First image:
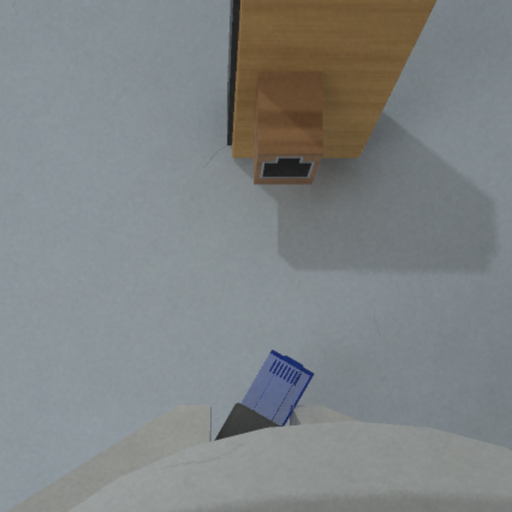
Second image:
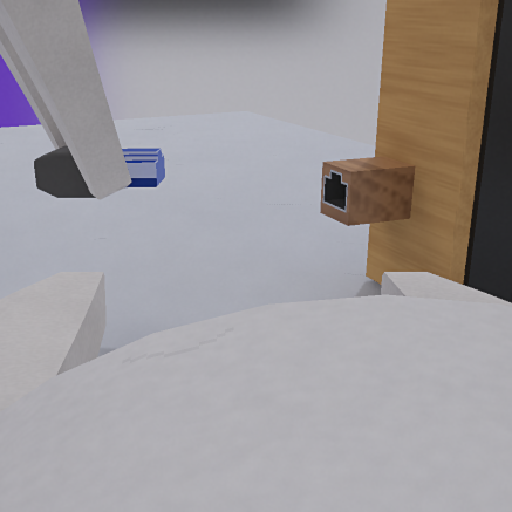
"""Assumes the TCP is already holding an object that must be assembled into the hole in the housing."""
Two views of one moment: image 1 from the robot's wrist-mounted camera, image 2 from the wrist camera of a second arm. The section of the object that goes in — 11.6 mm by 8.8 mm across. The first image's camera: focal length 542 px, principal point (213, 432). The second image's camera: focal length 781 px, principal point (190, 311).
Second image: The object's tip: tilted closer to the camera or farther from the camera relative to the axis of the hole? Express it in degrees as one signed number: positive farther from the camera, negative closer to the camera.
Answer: -30
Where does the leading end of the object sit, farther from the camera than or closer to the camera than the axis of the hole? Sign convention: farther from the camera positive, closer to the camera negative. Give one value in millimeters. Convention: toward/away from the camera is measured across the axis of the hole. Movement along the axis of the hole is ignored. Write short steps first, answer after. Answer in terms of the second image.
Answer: The second image: tip at (160, 170), hole at (335, 193)
The first image: tip at (291, 363), hole at (286, 169)
Let g be the gap along the axis, d the offset away from the second image's camera, and s the offset downward in the second image
s ≈ -10.8 mm
In the second image it looks 45.1 mm out along the axis: 0.87 g + 0.5 d + 0.01 s = 45.1
In the first image it looks 1.0 mm across the axis (right is positive): -0.99 d + 0.1 s = 1.0
Solving: g = 53.2 mm, d = -2.1 mm
Answer: -2.1
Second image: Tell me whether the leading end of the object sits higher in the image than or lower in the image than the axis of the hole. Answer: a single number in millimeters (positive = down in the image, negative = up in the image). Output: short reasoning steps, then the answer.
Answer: Tip at (160, 170), hole at (335, 193)
Gap along the axis ≈ 53.5 mm
Pushed straight in, it lands at (336, 155)
Its miss has a component of 37.7 px up in the image
Scale that way ≈ 3.48 px/mm
Offset = 37.7 / 3.48 = 10.8 mm
Answer: -10.8
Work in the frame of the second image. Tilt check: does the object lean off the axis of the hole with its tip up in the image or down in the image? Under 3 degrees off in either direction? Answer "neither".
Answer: Down
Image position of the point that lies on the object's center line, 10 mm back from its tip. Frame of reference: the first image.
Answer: (271, 398)
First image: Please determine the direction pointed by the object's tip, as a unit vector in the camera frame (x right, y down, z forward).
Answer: [0.50, -0.87, 0.00]
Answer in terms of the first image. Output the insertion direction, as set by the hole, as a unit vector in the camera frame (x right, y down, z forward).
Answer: [0.00, -1.00, 0.04]
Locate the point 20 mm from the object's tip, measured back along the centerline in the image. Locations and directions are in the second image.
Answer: (88, 171)
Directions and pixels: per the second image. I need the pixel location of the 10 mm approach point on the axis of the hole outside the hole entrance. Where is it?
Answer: (304, 196)
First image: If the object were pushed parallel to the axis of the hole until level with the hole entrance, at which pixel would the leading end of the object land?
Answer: (290, 146)
